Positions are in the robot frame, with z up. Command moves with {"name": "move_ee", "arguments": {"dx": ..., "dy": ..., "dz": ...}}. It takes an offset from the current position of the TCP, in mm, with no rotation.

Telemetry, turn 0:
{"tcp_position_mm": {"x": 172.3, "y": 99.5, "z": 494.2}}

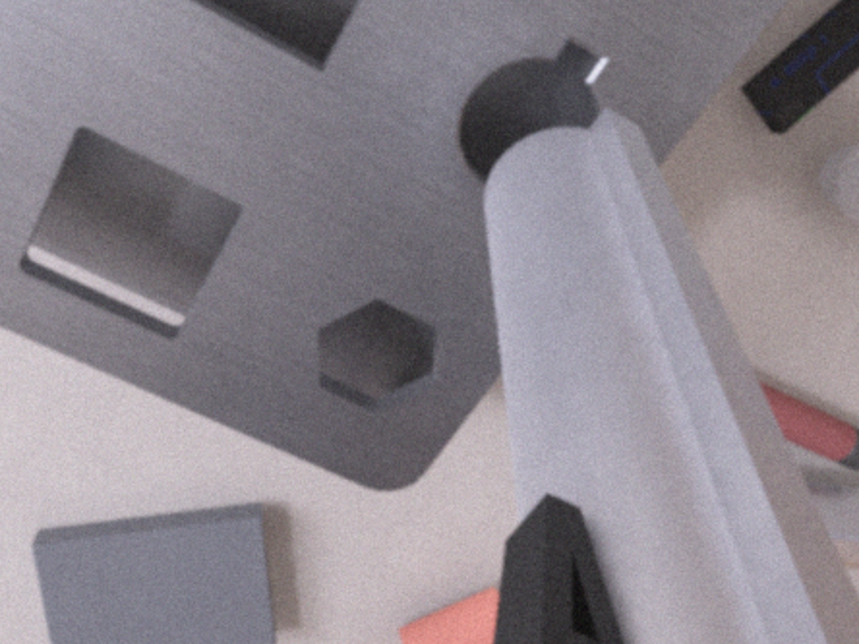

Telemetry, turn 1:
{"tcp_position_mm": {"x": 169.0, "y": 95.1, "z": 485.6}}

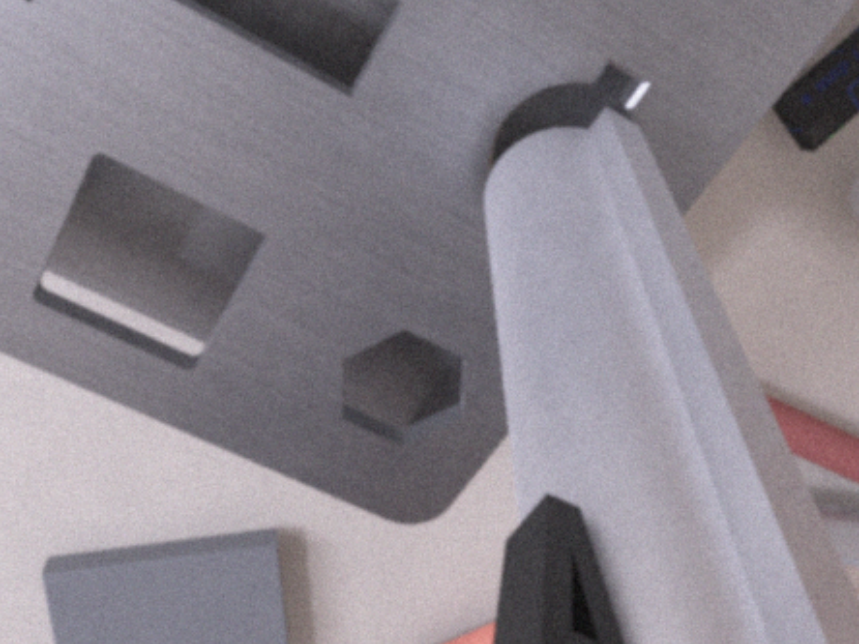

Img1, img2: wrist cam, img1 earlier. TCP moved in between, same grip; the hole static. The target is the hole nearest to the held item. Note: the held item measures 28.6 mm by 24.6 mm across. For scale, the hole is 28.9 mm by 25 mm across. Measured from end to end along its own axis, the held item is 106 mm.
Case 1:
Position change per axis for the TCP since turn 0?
{"x": -3.3, "y": -4.4, "z": -8.6}

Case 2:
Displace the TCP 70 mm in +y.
{"name": "move_ee", "arguments": {"dx": 0.0, "dy": 70.0, "dz": 0.0}}
